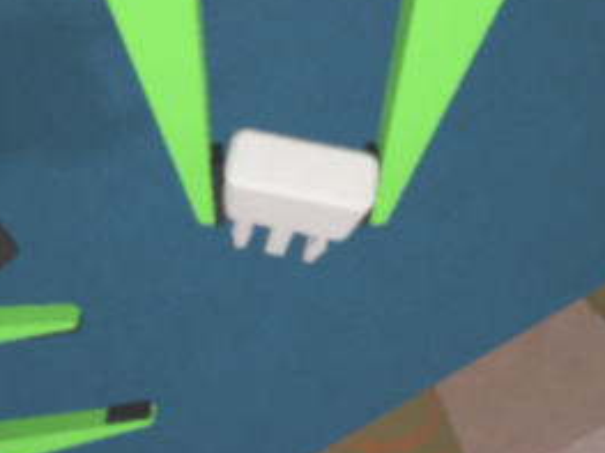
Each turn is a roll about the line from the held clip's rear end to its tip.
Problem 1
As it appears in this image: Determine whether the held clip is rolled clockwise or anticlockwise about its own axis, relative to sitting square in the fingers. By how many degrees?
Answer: 11.0° clockwise

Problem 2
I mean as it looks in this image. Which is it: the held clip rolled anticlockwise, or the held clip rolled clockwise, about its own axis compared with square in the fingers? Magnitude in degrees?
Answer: 11.0° clockwise

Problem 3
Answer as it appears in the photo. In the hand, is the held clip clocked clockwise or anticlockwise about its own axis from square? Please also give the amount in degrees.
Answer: 11.0° clockwise
